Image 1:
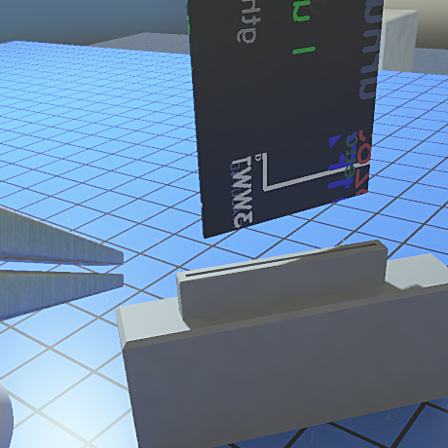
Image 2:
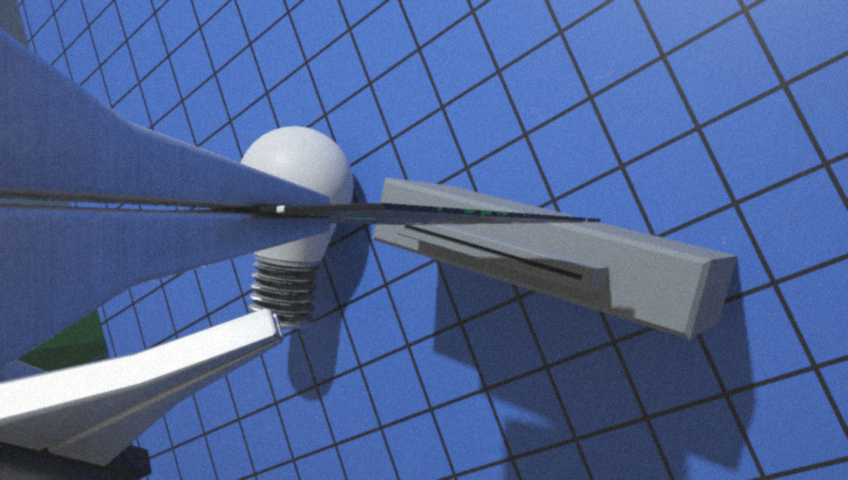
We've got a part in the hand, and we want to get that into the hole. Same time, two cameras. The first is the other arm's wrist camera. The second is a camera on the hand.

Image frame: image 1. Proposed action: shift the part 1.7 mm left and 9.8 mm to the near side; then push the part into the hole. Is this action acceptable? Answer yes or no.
No. Twist the part 14° clockwise, as seen from its tail end. Then make that move, and slide it straight in.
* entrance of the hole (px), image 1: (283, 259)
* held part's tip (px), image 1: (290, 214)
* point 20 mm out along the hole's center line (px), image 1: (283, 190)
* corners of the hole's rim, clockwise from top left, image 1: (188, 274), (371, 243), (373, 245), (189, 276)
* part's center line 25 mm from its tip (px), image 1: (291, 124)
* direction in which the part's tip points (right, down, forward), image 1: [0.06, 0.85, 0.52]
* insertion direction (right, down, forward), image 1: [0.06, 0.85, 0.52]
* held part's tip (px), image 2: (494, 222)
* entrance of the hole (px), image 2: (486, 249)
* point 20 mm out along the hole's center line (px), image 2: (449, 251)
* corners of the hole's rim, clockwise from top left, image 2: (407, 224), (579, 274), (577, 279), (406, 229)
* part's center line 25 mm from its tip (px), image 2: (444, 220)
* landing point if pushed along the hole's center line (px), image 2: (510, 222)
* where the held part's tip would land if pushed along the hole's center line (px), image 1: (289, 243)
